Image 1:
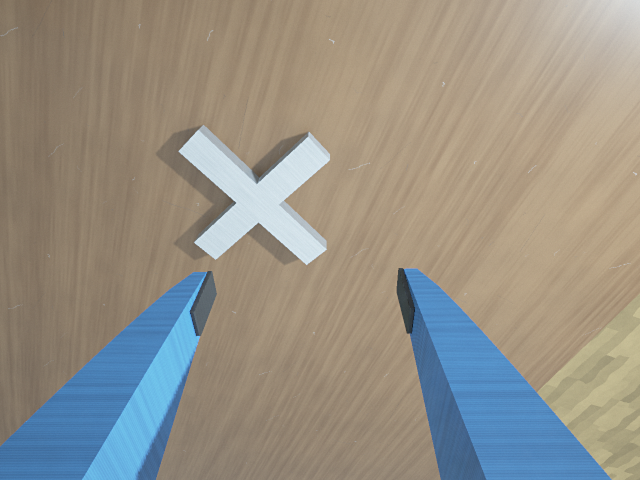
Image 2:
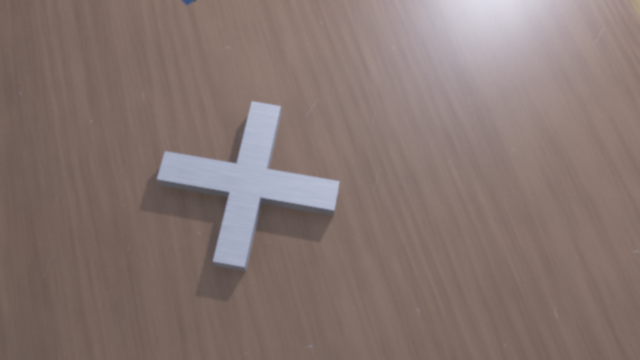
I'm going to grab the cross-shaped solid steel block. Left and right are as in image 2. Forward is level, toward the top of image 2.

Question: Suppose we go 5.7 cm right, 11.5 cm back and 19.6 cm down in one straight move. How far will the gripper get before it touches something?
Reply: All the way
